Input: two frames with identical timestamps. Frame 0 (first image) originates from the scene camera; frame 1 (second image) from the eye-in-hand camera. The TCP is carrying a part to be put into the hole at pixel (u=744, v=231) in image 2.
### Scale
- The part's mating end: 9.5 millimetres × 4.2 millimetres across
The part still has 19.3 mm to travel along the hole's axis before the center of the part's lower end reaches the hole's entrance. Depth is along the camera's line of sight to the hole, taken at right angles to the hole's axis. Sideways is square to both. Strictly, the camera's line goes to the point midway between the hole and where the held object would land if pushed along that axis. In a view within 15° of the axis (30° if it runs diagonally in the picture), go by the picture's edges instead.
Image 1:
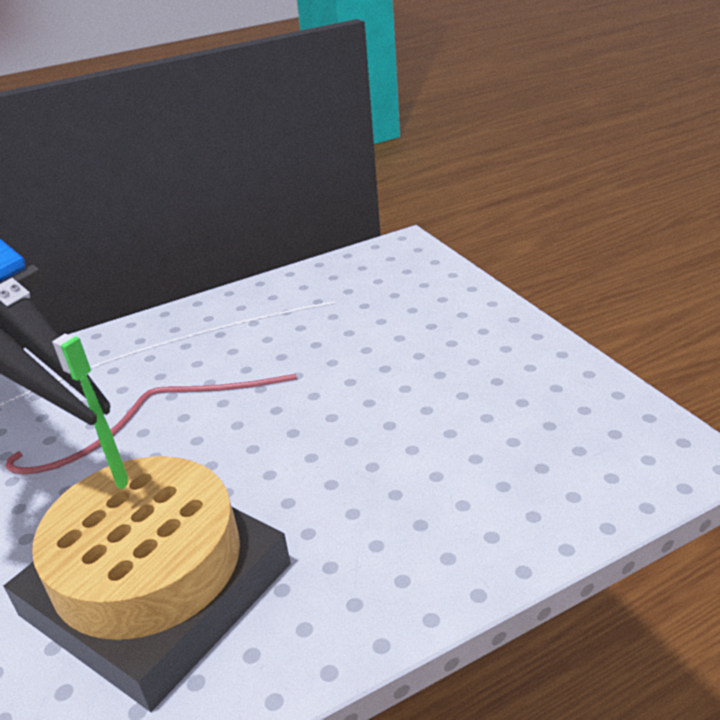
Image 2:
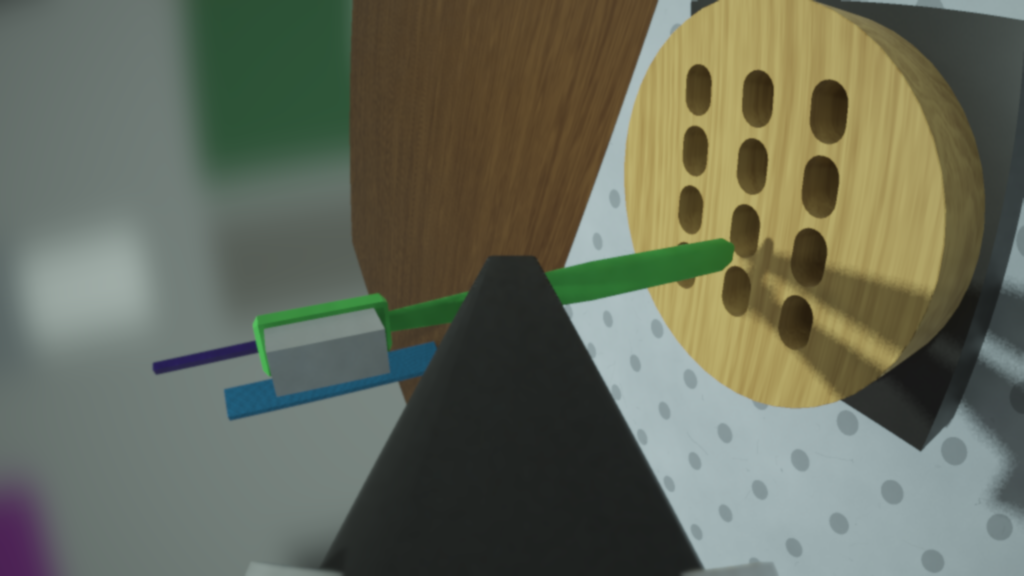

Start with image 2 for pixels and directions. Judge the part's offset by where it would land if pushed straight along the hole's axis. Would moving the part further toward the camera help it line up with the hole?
No
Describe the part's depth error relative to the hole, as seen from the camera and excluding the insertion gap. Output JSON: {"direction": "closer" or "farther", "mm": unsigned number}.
{"direction": "closer", "mm": 10}
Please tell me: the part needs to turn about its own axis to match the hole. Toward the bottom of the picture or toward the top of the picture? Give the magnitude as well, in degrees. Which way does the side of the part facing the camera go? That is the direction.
0°
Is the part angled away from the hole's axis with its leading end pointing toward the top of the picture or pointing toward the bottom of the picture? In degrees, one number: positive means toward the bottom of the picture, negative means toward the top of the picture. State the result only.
+1
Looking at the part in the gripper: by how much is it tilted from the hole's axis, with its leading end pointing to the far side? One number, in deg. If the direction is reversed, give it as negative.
0
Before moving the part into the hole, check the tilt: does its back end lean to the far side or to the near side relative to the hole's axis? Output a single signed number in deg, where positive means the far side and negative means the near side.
0
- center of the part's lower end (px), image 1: [124, 486]
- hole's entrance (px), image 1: [142, 513]
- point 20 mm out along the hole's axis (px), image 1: [135, 492]
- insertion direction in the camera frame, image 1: [0.08, 0.81, 0.58]
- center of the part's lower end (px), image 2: [730, 252]
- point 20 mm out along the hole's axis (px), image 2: [700, 240]
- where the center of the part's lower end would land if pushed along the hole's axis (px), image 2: [772, 242]
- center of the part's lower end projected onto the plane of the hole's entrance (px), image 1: [131, 507]
